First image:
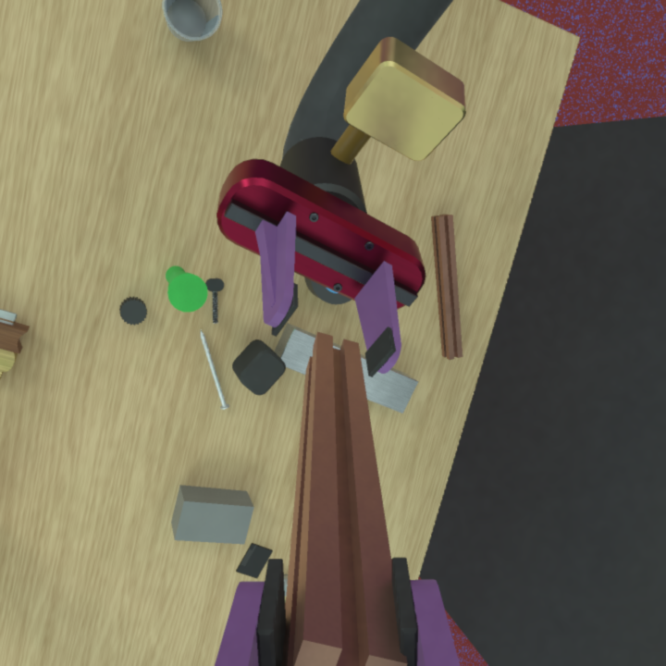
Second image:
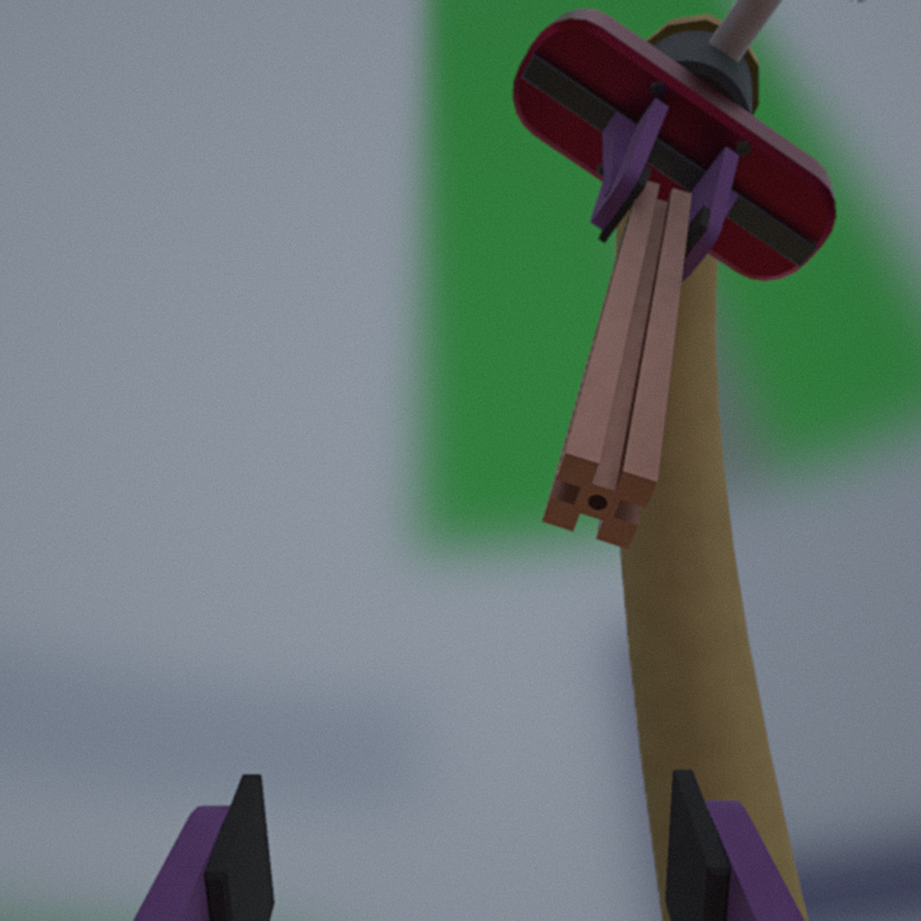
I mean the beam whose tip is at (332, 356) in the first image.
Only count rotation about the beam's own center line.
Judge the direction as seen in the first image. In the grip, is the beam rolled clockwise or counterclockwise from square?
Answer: clockwise

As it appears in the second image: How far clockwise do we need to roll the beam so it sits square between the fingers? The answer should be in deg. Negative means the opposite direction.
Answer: 17
